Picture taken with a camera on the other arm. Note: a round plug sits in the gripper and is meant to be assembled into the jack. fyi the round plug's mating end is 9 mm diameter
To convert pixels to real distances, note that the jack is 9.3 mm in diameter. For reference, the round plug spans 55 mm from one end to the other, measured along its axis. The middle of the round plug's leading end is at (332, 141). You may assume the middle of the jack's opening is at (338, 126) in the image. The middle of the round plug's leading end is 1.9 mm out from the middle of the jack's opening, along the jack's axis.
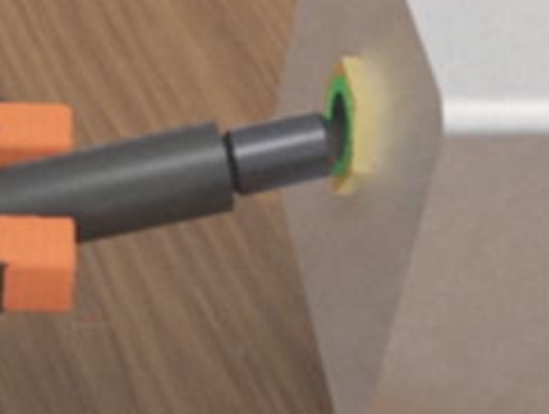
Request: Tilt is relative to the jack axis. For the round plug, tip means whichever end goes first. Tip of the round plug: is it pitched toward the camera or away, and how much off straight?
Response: Toward, 6°
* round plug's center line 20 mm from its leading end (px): (178, 175)
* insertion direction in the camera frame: [1.00, -0.01, 0.06]
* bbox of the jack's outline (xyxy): [330, 90, 348, 162]

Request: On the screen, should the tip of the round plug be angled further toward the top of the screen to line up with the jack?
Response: No

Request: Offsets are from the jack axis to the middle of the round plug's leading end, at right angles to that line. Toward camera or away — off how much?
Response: 4.0 mm toward the camera.

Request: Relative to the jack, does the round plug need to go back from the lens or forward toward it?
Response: Back from the lens, 4.0 mm.
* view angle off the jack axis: 76°
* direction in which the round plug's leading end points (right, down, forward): [0.98, -0.21, -0.06]
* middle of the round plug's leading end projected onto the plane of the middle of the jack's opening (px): (346, 141)
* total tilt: 13°
